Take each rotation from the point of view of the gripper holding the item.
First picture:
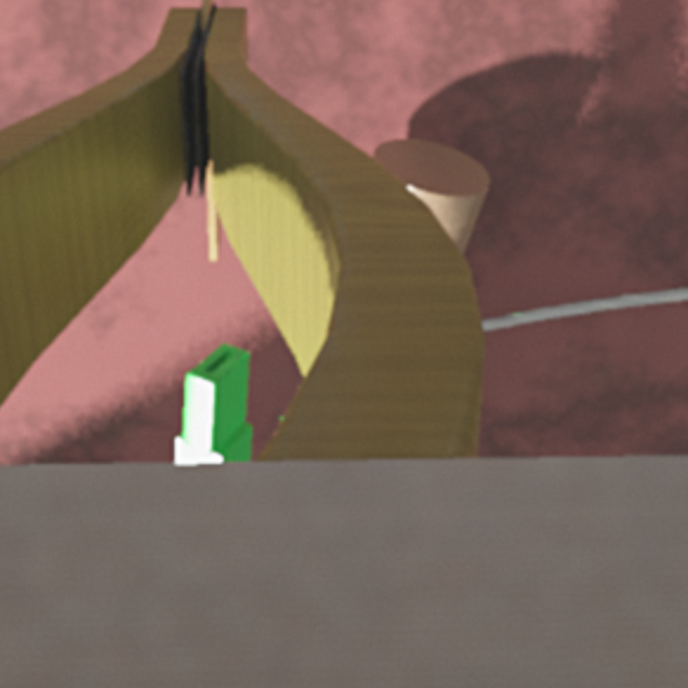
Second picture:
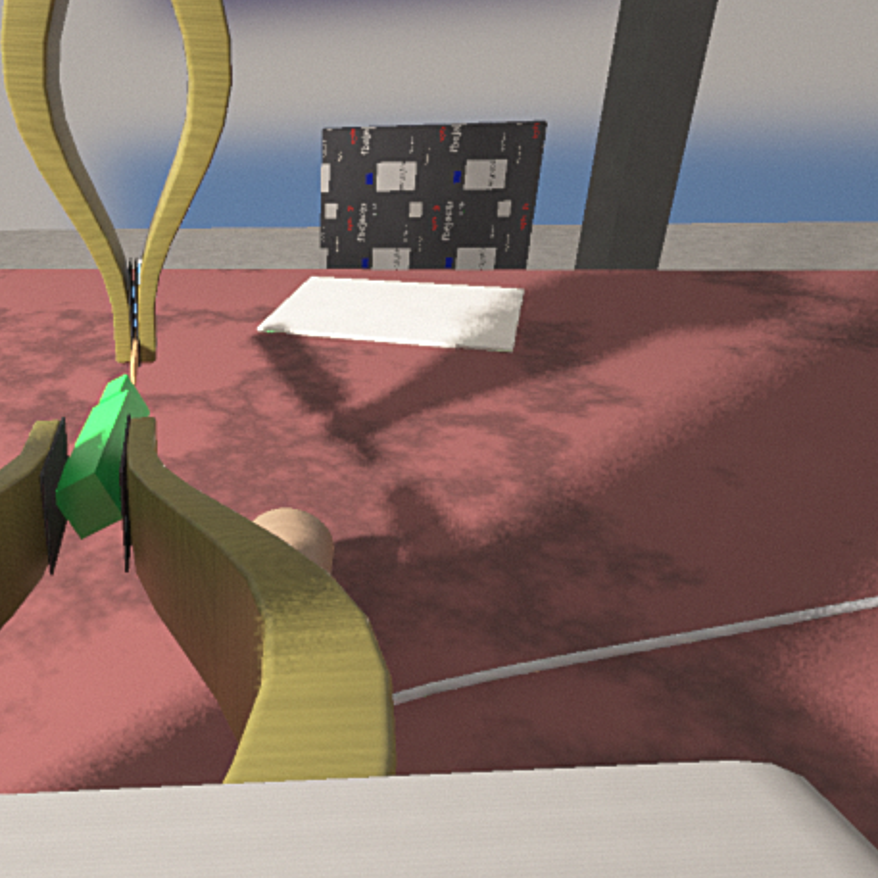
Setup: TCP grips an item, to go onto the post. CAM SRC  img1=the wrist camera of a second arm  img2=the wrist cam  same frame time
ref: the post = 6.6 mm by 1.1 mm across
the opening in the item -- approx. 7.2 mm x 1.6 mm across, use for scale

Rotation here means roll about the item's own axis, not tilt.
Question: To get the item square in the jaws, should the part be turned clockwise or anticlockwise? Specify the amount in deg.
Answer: 28 degrees clockwise
